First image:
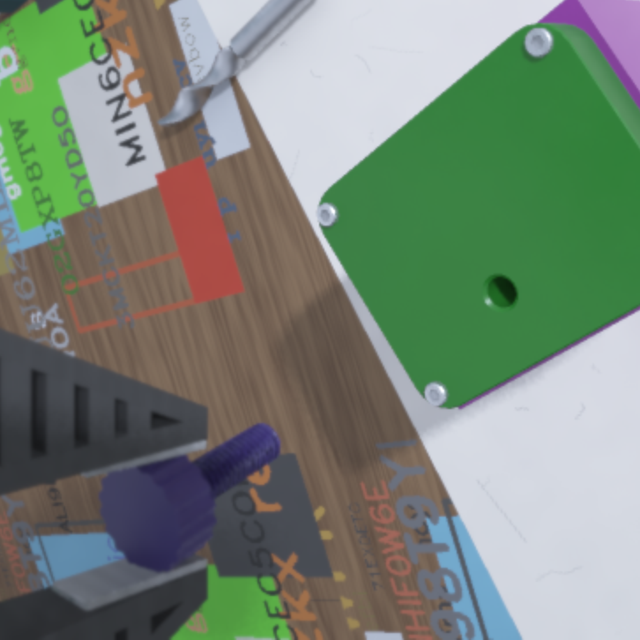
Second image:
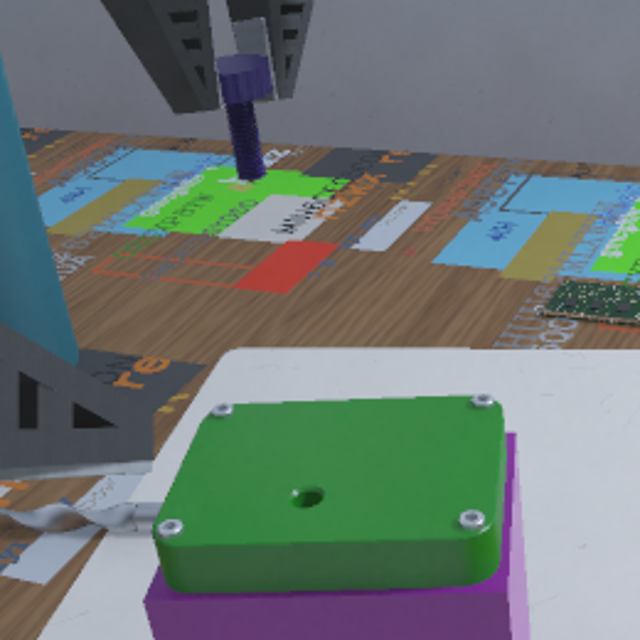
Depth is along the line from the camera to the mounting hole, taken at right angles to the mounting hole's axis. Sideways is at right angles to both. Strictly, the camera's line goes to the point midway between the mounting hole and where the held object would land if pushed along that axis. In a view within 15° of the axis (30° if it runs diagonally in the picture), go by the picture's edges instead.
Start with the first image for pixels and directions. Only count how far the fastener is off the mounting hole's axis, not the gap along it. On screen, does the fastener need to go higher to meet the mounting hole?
Yes

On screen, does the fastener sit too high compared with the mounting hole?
No

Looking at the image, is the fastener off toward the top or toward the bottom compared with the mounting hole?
It's off toward the bottom of the image.

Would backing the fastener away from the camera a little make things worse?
No

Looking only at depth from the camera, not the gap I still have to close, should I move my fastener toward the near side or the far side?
Toward the far side.

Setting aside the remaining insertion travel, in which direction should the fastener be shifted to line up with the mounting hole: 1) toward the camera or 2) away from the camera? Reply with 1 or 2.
2
